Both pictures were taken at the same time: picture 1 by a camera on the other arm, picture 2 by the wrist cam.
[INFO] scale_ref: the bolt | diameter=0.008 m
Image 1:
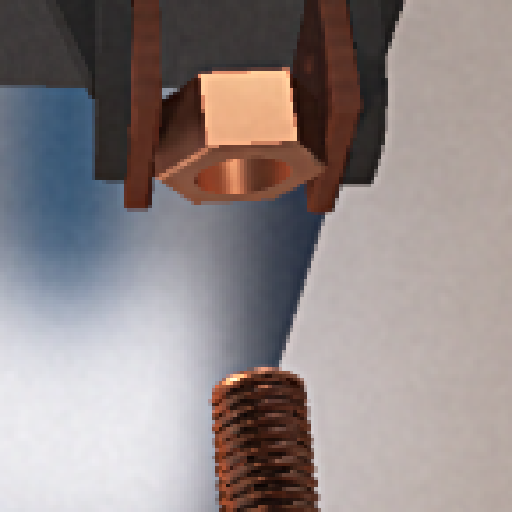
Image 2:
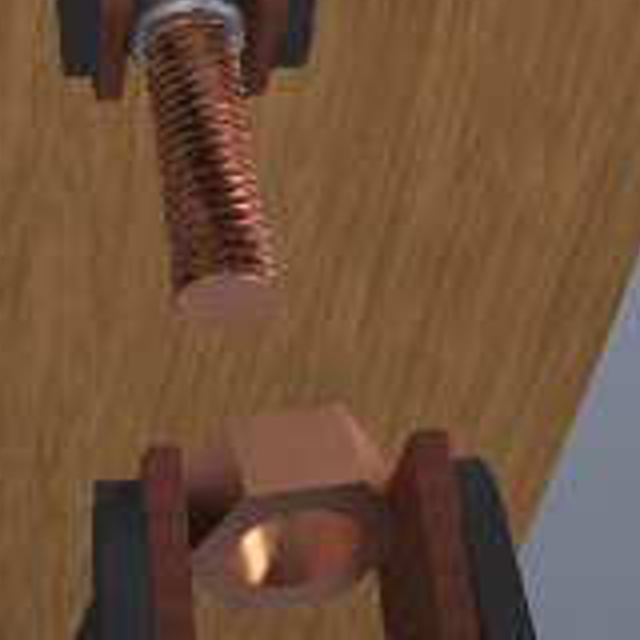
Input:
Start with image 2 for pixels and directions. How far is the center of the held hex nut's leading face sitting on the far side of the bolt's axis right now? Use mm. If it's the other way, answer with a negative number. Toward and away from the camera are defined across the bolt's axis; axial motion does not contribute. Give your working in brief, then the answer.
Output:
Image 2: leading end at [275, 471], bolt at [226, 303]
Image 1: leading end at [242, 176], bolt at [258, 389]
Let g be the gap along the axis, d the offset away from image 2's camera, and s the offset to the right in image 2
s ≈ 1.7 mm
In image 2 it looks 11.8 mm out along the axis: 0.87 g + 0.49 d = 11.8
In image 1 it looks 18.1 mm out along the axis: 0.88 g - 0.44 d + 0.16 s = 18.1
Solving: g = 17.1 mm, d = -6.3 mm
=> -6.3

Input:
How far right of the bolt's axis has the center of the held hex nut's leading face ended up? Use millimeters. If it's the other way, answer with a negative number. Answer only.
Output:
1.7

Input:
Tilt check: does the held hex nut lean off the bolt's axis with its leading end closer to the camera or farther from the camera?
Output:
farther
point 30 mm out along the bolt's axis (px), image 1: [229, 107]
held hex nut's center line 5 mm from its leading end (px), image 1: [236, 122]
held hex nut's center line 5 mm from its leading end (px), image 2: [291, 529]
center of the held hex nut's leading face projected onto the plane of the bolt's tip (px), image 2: [243, 258]
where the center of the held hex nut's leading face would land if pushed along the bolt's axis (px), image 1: [260, 351]

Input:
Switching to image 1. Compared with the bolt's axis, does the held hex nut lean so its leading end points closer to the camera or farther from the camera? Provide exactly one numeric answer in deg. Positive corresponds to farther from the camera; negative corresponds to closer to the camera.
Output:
15
